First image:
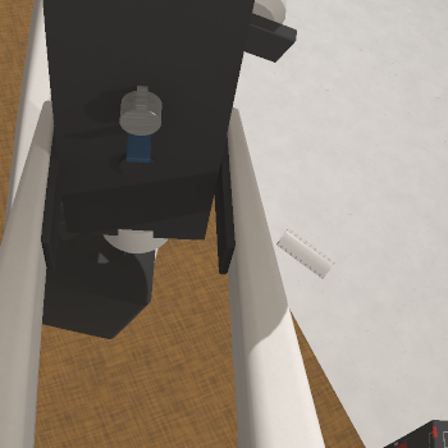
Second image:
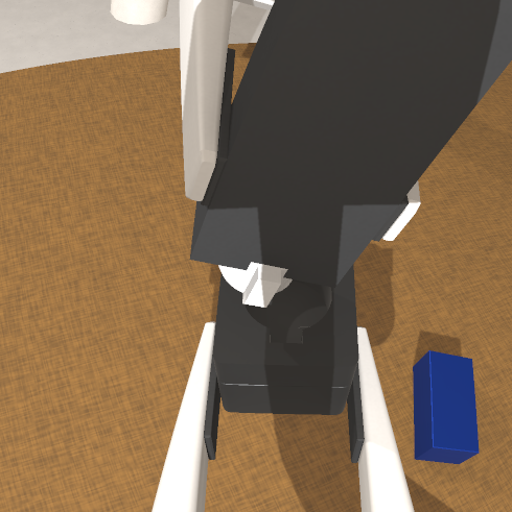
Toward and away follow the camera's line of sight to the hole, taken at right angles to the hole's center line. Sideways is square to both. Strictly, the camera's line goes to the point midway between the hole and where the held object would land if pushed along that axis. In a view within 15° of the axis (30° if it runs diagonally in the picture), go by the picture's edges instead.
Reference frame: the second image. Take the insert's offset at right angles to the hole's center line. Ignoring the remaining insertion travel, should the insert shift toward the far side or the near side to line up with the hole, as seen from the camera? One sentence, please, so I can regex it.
It should shift toward the near side.

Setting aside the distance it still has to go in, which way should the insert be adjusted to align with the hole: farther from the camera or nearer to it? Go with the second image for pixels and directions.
Nearer

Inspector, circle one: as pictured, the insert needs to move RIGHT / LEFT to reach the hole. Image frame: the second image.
Right

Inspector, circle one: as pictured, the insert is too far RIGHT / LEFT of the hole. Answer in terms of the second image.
Left

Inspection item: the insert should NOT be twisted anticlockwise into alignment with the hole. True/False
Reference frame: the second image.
True

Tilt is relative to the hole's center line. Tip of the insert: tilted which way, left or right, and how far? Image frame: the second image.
18° to the left

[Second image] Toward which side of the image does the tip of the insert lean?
Left

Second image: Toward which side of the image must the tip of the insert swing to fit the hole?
Right
